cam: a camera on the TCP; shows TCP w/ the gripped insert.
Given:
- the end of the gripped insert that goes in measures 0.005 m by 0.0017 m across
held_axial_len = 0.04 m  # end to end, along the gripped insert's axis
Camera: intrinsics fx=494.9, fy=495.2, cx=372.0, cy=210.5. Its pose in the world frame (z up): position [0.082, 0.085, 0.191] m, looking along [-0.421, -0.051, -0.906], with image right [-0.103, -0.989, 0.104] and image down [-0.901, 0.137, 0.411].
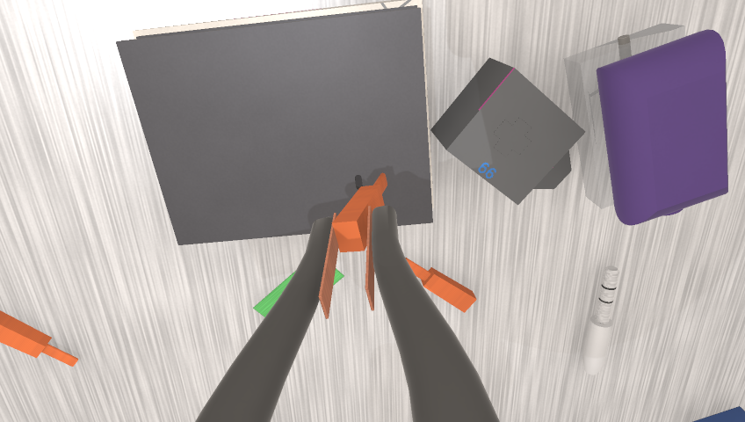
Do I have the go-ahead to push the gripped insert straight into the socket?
No. Swing the gripped insert's tail end 14.4° to the right, pivoting on its tip. Roll it 6.8° clockwise, as seen from its tail end. Shift the gripped insert 8.7 mm to the left and 5.5 mm away from the viewer. Then slide it straight in.
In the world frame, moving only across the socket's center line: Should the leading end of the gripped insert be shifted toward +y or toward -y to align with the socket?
+y
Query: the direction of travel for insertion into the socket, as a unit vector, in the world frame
[0.00, -0.11, -0.99]
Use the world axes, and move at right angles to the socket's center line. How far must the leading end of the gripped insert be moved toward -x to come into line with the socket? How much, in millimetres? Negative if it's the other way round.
4.3
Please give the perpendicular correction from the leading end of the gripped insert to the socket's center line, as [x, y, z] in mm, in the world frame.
[-4.3, 9.3, -1.0]
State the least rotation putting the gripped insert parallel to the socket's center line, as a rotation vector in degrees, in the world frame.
[15, 0, 0]
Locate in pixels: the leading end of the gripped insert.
[384, 179]
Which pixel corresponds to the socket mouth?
[358, 182]
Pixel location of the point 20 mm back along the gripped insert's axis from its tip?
[368, 204]
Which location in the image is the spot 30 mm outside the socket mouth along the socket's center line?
[355, 219]
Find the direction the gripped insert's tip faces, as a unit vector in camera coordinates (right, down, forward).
[0.26, -0.43, 0.86]
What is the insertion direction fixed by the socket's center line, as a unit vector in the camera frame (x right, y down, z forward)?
[0.01, -0.42, 0.91]
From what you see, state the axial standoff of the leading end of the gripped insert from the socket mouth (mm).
10.4
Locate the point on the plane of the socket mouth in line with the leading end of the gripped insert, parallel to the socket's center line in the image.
[383, 168]
